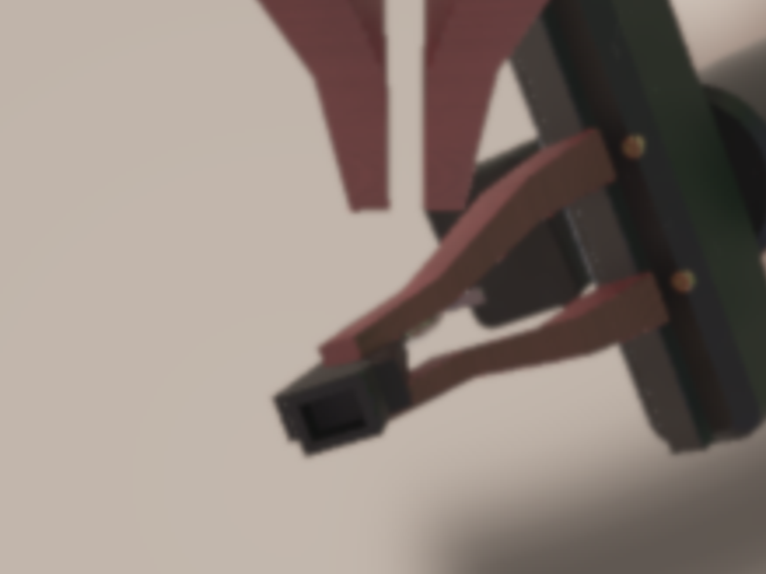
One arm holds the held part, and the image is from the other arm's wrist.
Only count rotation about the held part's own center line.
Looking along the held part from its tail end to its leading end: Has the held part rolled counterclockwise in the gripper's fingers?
yes

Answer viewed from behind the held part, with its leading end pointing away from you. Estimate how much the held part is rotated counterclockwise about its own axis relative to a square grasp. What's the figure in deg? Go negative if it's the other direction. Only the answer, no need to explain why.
4

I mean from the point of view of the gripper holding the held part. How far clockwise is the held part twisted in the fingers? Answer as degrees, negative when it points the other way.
-4

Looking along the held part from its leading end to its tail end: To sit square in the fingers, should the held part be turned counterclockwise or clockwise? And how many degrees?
4° counterclockwise

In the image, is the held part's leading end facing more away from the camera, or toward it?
toward
